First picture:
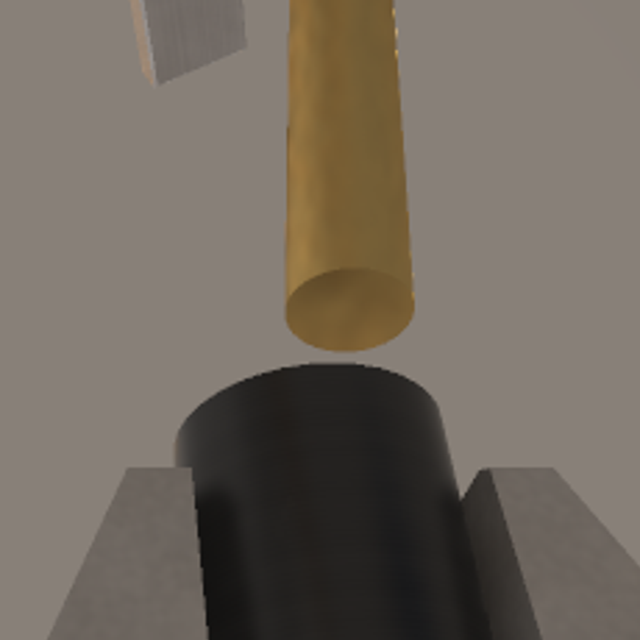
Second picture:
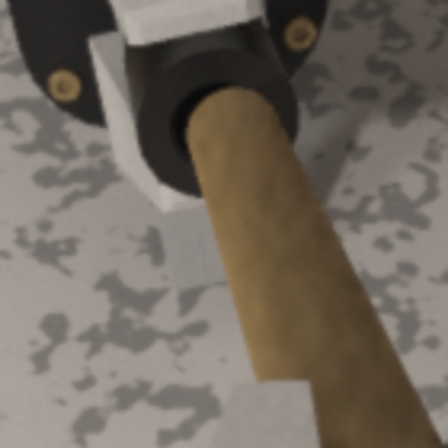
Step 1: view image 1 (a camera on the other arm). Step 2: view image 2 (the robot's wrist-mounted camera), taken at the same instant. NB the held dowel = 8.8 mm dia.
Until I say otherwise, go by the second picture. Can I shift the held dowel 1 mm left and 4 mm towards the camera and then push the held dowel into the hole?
No. That move goes the wrong way. Tilt the held dowel's tail end 7 degrees away from the camera, pivoting on its tip. Shift the held dowel 1 mm left and 4 mm away from the camera. Then guide it straight in.
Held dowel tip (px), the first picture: [348, 312]
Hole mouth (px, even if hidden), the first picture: [305, 444]
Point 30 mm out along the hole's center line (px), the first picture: [259, 134]
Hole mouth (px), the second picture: [217, 126]
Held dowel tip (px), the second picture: [233, 133]
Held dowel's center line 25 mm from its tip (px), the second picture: [272, 233]
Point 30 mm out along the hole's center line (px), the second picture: [263, 275]
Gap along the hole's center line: 11 mm
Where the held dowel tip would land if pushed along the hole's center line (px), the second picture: [218, 88]
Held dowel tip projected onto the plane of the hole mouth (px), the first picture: [372, 438]
